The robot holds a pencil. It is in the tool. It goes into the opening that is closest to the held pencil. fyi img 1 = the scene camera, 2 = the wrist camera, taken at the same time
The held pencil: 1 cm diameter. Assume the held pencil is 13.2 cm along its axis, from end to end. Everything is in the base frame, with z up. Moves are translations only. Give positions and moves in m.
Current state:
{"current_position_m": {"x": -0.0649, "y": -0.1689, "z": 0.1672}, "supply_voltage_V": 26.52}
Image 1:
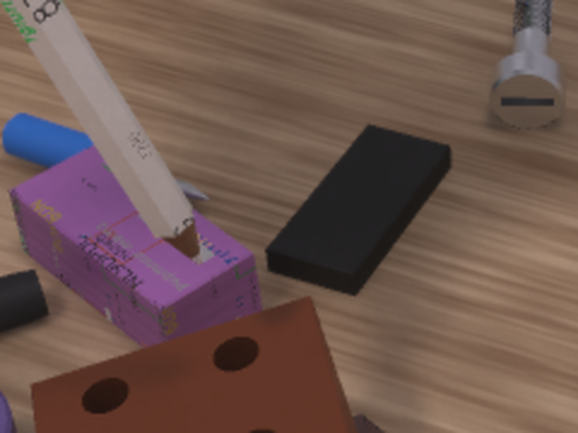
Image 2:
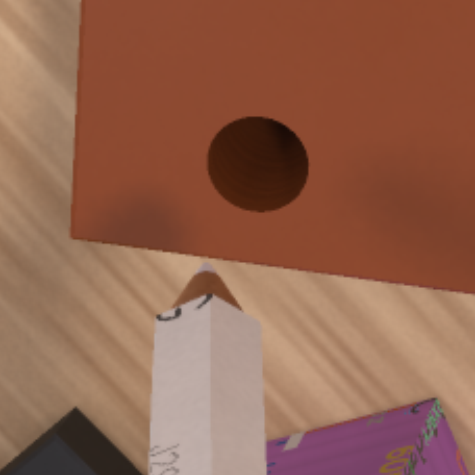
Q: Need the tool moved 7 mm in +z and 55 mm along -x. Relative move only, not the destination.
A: {"x": -0.0550, "y": 0.0000, "z": 0.0070}

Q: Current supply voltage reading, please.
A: 26.52 V
